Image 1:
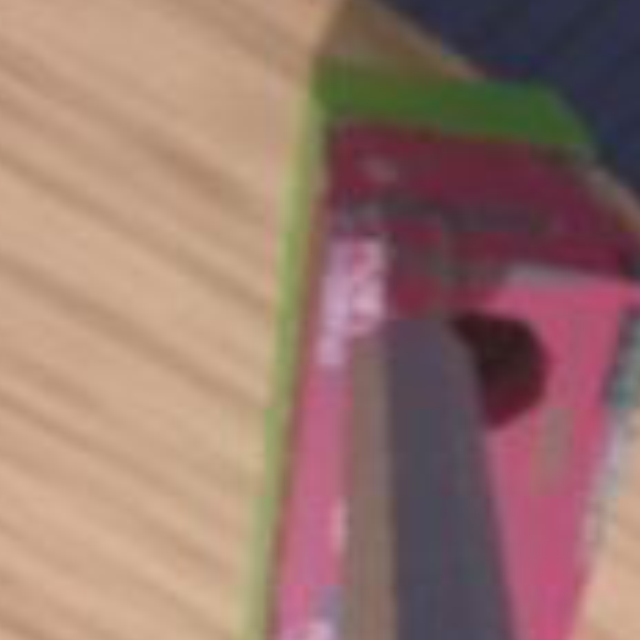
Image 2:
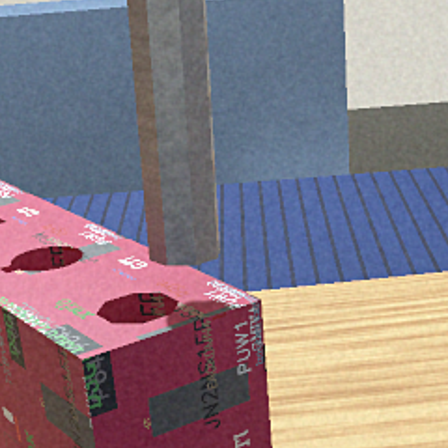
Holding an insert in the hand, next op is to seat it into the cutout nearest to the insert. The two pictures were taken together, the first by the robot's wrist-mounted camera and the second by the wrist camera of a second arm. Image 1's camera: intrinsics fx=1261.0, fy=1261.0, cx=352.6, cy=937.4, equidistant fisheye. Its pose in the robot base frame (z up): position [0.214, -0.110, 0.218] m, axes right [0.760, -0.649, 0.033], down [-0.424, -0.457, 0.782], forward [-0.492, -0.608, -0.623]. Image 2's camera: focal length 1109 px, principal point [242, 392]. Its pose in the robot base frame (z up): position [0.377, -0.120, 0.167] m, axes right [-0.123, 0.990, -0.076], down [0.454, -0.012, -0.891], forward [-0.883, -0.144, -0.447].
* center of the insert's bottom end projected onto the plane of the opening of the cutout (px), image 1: [401, 338]
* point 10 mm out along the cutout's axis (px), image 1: [495, 412]
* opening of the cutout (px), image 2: [137, 307]
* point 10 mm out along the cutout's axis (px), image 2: [131, 257]
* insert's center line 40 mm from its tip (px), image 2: [168, 31]
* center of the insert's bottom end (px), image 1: [407, 371]
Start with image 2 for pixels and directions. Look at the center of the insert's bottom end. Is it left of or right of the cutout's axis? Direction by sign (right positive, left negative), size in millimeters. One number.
10
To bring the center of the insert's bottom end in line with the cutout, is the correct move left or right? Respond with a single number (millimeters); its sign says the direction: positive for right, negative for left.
-10
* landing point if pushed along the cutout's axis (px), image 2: [189, 297]
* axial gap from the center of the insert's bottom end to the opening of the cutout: 9 mm
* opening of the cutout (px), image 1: [484, 371]
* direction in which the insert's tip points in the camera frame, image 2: [0.05, 0.90, 0.43]
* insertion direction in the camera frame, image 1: [-0.03, -0.78, 0.62]
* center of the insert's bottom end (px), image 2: [184, 254]
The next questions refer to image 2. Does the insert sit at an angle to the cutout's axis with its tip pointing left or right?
left
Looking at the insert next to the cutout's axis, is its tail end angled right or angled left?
right
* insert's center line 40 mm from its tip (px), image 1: [422, 592]
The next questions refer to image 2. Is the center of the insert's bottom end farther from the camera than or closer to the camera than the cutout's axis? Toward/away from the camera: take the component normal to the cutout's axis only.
farther
